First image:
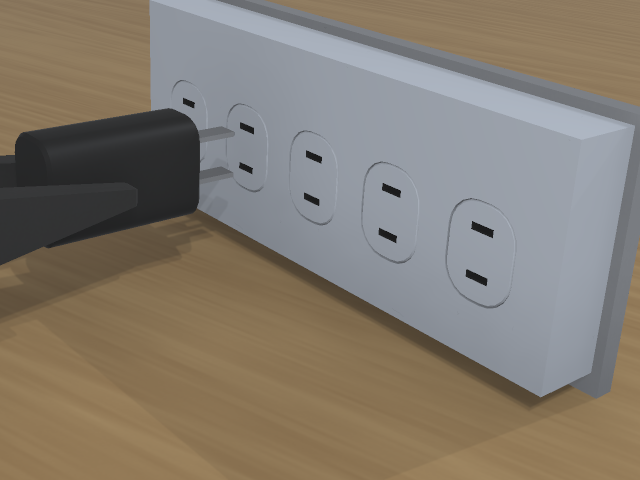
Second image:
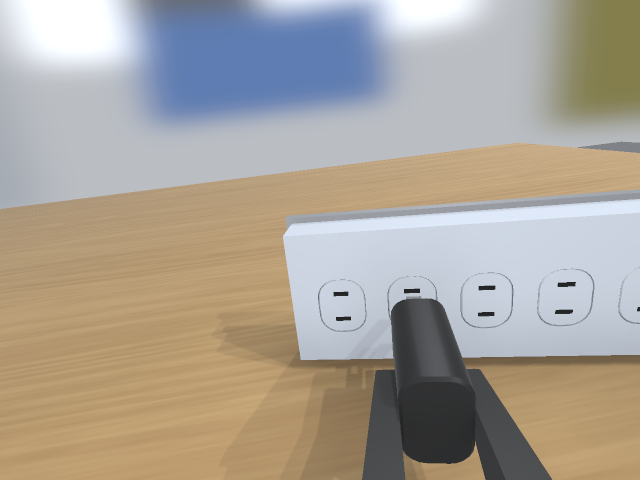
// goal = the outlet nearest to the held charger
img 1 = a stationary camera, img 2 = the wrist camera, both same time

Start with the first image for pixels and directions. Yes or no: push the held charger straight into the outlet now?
Yes. It's lined up and straight, so slide it straight in.
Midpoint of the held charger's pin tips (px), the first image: (228, 151)
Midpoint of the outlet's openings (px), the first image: (246, 148)
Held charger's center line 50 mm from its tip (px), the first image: (77, 182)
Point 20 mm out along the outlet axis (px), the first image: (191, 159)
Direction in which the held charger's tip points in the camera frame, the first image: [0.76, -0.22, 0.61]
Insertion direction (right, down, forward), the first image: [0.76, -0.22, 0.61]
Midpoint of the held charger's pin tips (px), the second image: (413, 310)
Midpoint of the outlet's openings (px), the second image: (412, 303)
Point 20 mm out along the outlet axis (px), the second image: (417, 327)
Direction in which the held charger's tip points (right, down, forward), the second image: [0.13, -0.32, 0.94]
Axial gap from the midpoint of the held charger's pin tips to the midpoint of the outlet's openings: 6.7 mm
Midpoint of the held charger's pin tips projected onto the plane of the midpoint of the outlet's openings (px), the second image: (412, 303)
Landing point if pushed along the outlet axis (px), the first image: (246, 147)
